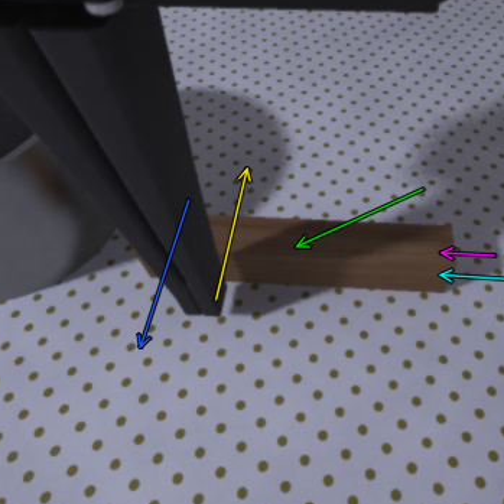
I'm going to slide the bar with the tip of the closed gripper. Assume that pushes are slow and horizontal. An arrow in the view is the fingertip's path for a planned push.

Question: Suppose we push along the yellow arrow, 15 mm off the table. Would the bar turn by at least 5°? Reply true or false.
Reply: true
